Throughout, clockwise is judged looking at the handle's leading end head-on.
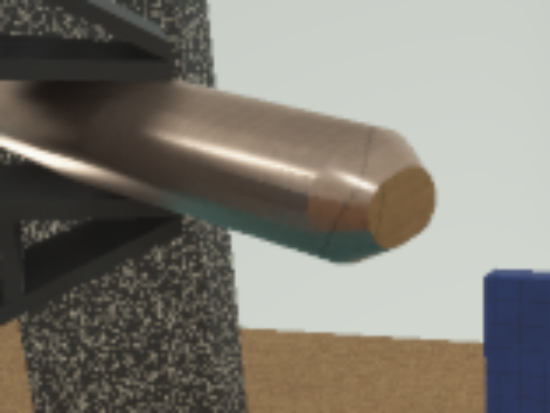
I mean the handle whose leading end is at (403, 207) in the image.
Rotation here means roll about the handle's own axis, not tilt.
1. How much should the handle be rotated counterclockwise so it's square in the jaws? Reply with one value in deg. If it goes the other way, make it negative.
-19.7
